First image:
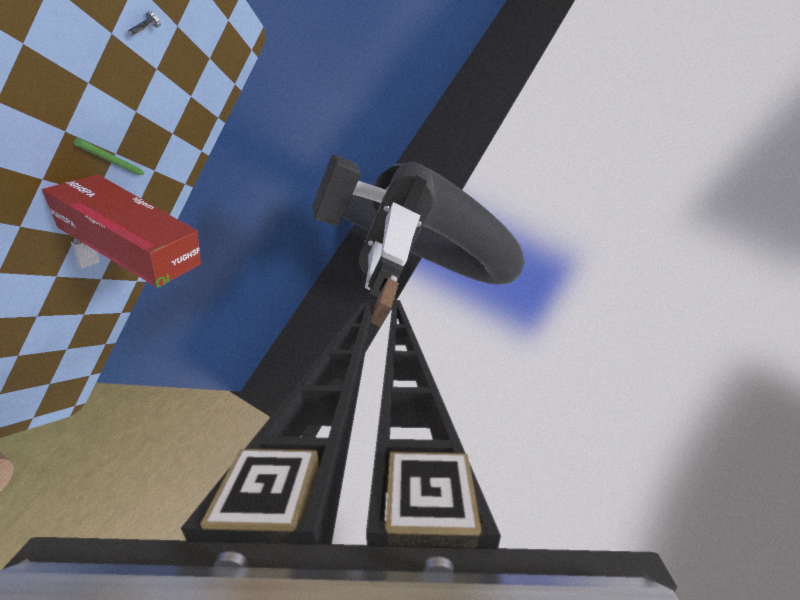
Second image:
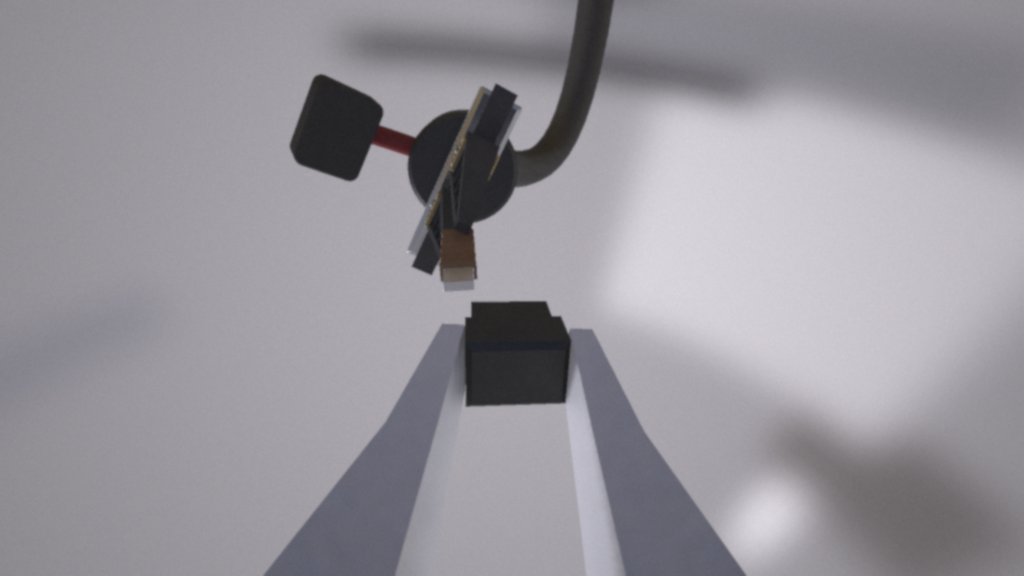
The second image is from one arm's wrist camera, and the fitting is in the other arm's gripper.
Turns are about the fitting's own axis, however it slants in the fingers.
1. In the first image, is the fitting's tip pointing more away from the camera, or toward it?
Away
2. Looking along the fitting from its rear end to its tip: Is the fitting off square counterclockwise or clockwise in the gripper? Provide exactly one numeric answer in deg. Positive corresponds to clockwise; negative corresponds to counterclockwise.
29
